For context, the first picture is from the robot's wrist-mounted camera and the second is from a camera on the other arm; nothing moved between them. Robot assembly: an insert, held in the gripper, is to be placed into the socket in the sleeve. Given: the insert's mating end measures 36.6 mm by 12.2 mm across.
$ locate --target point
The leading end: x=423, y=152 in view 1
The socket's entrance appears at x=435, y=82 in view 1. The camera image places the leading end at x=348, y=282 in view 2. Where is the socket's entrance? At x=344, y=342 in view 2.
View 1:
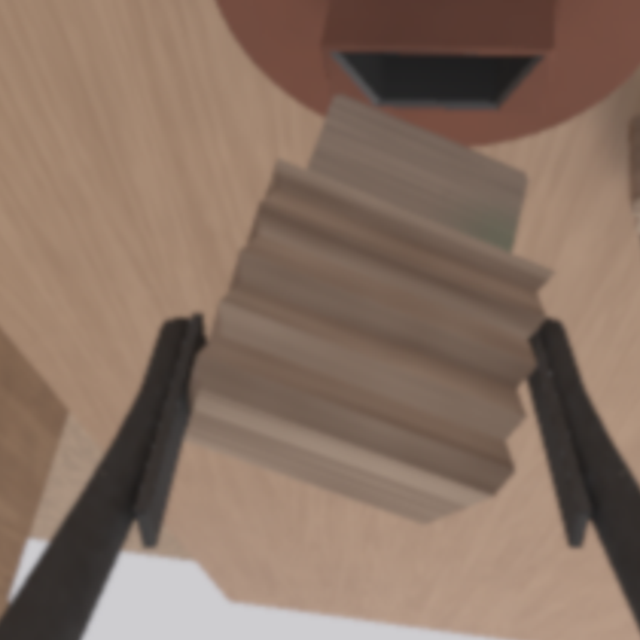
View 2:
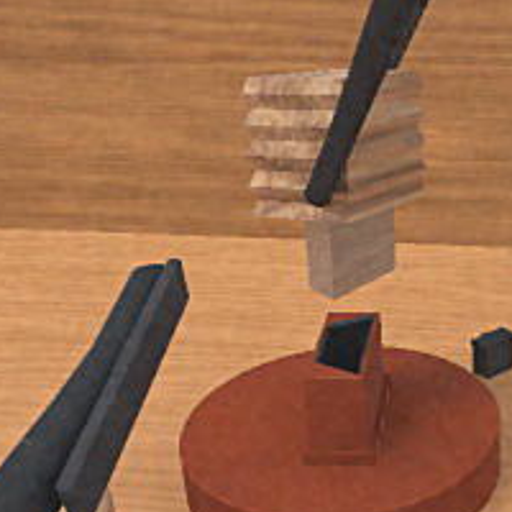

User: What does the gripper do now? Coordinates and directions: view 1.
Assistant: Tilt the insert's back end 8° right, pivoting on its leading end. Roll it 22° counterclockwise, as seen from its back end. Move the insert 0.6 mm right and 2.5 mm farther from the camera. Then slide it straight in.
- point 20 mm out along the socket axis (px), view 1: x=425, y=163
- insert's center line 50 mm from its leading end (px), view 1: x=345, y=404
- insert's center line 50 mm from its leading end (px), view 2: x=338, y=110
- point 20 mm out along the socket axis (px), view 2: x=339, y=281
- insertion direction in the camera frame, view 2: [0.00, 0.92, 0.40]
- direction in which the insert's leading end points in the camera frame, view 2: [0.01, 0.96, 0.27]
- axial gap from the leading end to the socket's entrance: 19.6 mm
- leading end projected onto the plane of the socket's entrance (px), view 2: x=353, y=341
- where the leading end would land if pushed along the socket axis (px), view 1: x=433, y=71

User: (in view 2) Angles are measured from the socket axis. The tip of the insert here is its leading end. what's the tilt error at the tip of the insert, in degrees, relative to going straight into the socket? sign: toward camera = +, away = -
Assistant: +8°

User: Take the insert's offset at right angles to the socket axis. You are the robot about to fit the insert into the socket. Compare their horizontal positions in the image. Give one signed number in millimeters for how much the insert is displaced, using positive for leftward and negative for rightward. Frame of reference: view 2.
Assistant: -2.6 mm
